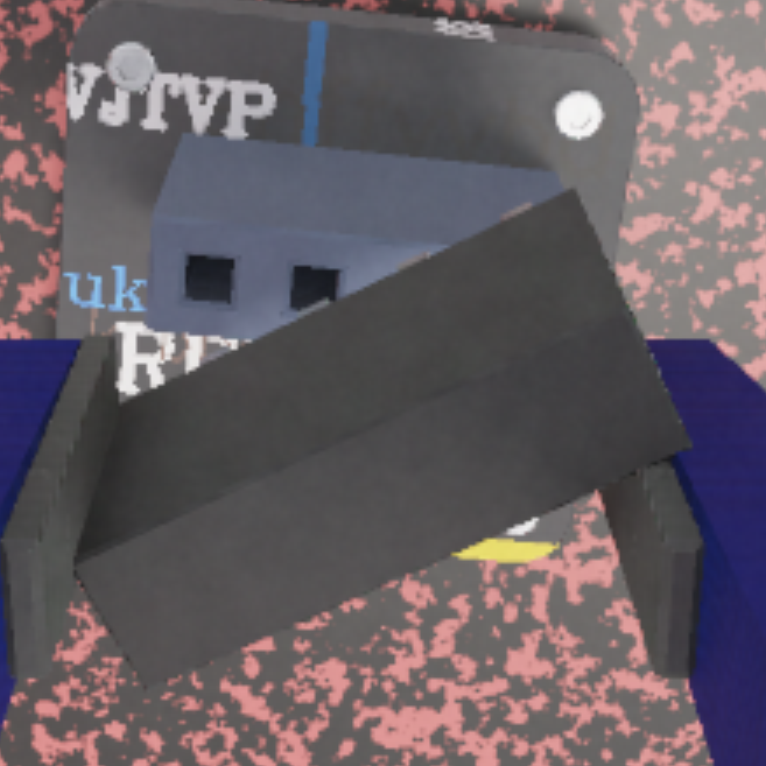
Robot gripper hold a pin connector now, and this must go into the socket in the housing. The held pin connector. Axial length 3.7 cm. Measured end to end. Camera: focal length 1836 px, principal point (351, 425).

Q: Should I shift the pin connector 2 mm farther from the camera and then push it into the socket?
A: Not yet. Roll the pin connector 33 degrees clockwise, as seen from its rear end. Then make that move, and push it straight in.

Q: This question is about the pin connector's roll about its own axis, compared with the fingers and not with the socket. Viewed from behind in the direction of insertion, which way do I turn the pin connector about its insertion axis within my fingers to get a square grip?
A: Clockwise
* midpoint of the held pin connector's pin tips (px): (369, 295)
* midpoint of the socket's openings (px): (367, 297)
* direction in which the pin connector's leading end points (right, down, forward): [0.00, -0.37, 0.93]
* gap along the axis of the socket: 6 mm
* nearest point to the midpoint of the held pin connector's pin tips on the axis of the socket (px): (368, 321)
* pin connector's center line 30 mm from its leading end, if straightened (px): (374, 457)
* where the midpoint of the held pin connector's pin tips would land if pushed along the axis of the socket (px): (369, 272)
